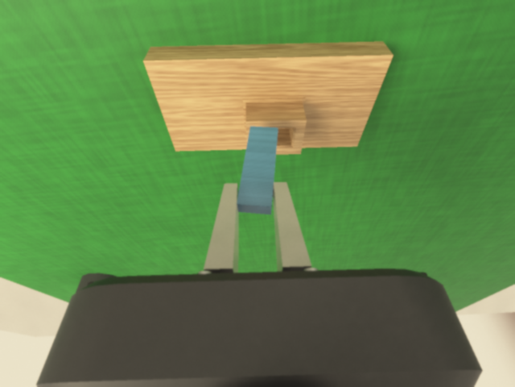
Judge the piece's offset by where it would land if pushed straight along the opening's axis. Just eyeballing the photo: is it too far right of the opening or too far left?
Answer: It's too far left.

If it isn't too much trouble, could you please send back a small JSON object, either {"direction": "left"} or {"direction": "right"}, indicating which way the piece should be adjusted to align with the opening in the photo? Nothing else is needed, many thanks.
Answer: {"direction": "right"}

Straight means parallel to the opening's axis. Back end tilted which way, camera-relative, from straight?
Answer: Away from the camera.

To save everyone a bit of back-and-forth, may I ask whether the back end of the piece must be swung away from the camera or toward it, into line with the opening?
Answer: Toward

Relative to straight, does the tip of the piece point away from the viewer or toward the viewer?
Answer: toward

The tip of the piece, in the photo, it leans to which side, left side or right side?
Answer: right

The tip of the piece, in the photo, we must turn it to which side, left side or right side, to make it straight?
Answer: left

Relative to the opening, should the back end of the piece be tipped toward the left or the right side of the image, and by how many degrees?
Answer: Toward the right side, 8 degrees

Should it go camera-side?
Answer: No.
